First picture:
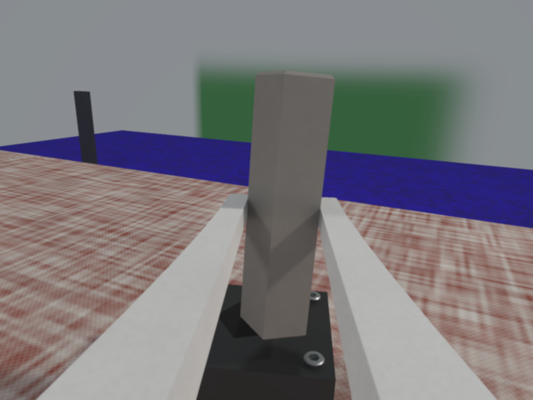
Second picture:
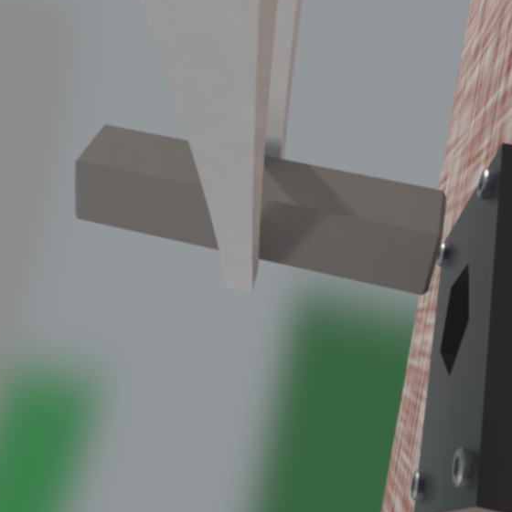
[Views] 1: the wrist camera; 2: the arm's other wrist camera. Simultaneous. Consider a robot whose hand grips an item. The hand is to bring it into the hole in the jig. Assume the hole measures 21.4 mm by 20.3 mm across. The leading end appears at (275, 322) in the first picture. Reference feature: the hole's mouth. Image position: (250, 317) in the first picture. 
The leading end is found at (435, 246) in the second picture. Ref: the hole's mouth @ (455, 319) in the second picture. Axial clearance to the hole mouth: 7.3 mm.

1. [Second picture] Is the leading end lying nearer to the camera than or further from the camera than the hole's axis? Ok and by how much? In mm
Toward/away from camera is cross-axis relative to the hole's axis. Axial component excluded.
7.2 mm nearer
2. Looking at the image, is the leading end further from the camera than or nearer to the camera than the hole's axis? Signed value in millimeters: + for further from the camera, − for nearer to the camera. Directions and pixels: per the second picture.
-7.2
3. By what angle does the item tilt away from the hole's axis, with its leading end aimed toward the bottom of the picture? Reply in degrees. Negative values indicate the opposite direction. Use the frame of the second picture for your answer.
1
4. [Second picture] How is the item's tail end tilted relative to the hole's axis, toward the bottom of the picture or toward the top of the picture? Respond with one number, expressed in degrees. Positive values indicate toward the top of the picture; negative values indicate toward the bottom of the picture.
1
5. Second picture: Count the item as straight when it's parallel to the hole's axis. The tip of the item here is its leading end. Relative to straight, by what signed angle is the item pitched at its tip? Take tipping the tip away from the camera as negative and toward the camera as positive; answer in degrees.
+4°
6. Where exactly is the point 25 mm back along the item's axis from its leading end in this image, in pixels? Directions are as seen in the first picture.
(283, 238)
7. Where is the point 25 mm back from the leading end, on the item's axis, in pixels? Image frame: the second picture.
(299, 217)
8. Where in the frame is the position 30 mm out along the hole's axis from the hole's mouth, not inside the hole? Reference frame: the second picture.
(299, 287)
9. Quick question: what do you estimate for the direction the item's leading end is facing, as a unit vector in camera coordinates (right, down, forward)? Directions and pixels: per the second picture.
[0.97, 0.21, -0.16]
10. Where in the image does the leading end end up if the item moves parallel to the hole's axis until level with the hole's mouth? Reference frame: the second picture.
(476, 254)
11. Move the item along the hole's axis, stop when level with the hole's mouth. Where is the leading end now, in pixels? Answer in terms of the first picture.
(274, 344)
